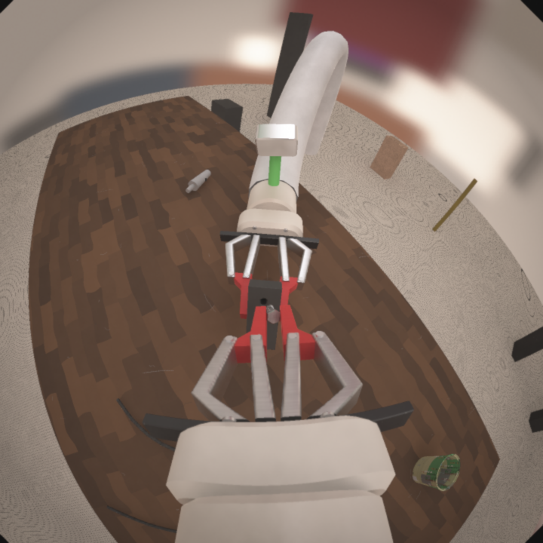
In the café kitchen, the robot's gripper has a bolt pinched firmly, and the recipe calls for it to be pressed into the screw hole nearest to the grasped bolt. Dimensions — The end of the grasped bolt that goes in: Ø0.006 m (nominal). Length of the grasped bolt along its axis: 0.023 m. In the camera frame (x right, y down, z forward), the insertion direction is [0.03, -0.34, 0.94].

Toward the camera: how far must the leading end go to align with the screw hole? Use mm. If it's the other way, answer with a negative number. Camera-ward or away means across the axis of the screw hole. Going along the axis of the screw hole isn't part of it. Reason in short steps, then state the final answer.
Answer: Leading end at x=269, y=308, screw hole at x=263, y=302
Gap along the axis ≈ 12.2 mm
Pushed straight in, it lands at x=270, y=301
Its miss has a component of 1.0 px toward the camera
Scale that way ≈ 1.06 px/mm
Offset = 1.0 / 1.06 = 0.9 mm
Answer: -0.9

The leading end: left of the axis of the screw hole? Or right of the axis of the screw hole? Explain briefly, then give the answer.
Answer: Leading end at x=269, y=308, screw hole at x=263, y=302
Gap along the axis ≈ 12.2 mm
Pushed straight in, it lands at x=270, y=301
Its miss has a component of 6.7 px right
Scale that way ≈ 1.19 px/mm
Offset = 6.7 / 1.19 = 5.6 mm
Answer: Right

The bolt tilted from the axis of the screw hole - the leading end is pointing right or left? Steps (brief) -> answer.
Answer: Leading end at x=269, y=308
20 mm back along its center line: x=273, y=315
If it were straight, that would be at x=269, y=321
The difference has a component of 3.3 px right
At about 1.4 px/mm, that's 3.3 / 1.4 = 2.4 mm
Its back end leans asin(2.4 / 20) = 7° that way, so its leading end points left
Answer: Left

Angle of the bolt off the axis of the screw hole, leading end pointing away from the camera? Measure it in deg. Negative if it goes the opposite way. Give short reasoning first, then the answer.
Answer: Leading end at x=269, y=308
20 mm back along its center line: x=273, y=315
If it were straight, that would be at x=269, y=321
The difference has a component of 5.2 px toward the camera
At about 1.2 px/mm, that's 5.2 / 1.2 = 4.3 mm
Its back end leans asin(4.3 / 20) = 12° that way, so its leading end points away from the camera
Answer: 12
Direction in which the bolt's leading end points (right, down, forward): [-0.10, -0.13, 0.99]
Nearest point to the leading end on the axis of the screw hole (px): x=262, y=308
